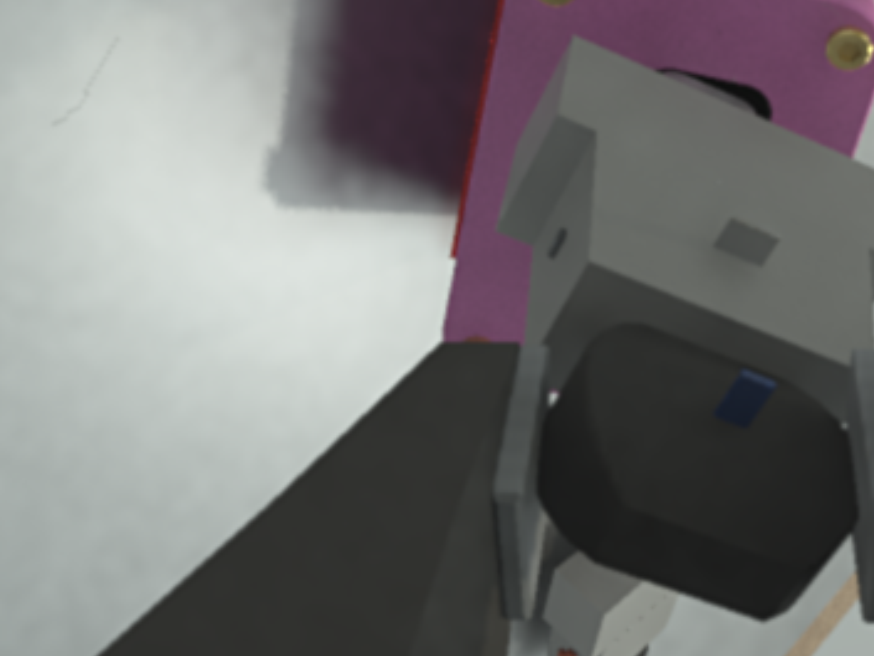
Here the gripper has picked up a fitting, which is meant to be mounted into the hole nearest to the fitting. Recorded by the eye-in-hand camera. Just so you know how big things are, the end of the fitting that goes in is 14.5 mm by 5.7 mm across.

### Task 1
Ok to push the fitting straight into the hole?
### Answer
No. Roll the fitting 13° counterclockwise, as seen from its rear end. Then push it straight in.
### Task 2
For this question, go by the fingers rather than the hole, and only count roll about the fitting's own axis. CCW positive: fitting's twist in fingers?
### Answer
-26°
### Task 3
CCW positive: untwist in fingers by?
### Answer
+26°
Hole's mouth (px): (703, 106)
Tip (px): (702, 104)
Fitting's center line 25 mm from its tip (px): (701, 223)
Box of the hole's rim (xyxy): [637, 72, 768, 139]
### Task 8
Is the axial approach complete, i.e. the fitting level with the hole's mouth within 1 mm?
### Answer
Yes
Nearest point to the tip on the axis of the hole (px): (703, 106)
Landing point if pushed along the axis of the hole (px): (702, 103)
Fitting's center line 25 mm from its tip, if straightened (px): (700, 223)
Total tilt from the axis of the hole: 0°
